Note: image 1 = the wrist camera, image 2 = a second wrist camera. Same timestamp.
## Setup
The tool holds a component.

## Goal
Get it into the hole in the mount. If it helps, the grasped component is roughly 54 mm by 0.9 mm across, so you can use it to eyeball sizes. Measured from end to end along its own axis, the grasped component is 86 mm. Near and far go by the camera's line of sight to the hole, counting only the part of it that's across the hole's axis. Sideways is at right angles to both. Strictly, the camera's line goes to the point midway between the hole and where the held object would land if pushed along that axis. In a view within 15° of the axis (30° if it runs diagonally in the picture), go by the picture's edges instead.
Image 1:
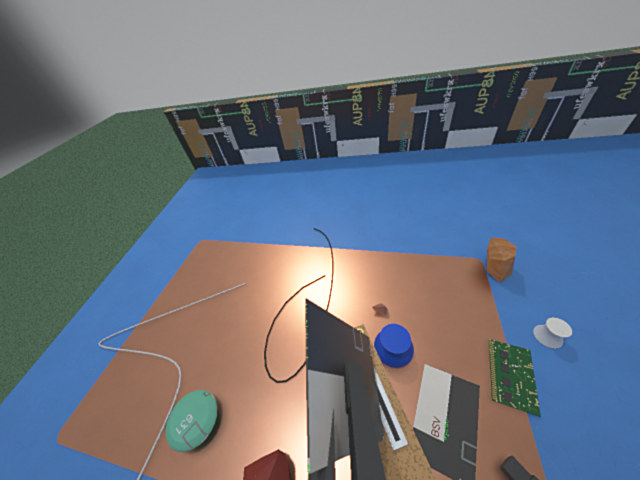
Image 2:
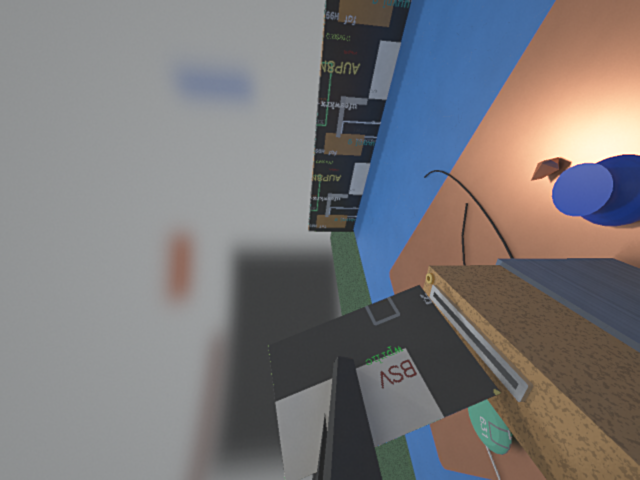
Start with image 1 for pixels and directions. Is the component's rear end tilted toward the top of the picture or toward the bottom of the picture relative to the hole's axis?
down

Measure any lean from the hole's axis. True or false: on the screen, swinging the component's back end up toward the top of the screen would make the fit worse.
False

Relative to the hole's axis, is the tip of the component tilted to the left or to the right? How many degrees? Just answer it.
right, 19°

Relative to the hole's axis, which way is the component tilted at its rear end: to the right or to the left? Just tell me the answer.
left

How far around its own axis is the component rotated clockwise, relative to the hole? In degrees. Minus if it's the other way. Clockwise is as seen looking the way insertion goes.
18
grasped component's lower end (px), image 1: [375, 383]
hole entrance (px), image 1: [375, 386]
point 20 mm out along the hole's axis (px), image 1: [376, 376]
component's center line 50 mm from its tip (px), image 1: [344, 377]
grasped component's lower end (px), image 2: [453, 329]
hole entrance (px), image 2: [465, 329]
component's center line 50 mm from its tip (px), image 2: [351, 371]
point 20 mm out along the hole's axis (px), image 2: [424, 331]
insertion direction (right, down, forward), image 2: [0.99, 0.00, 0.12]
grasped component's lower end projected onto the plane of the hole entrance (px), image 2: [465, 329]
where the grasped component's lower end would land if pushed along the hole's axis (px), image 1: [375, 385]

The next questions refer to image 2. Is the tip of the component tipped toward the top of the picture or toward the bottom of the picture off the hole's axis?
up

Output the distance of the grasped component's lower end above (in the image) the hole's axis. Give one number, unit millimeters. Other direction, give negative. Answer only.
0.4
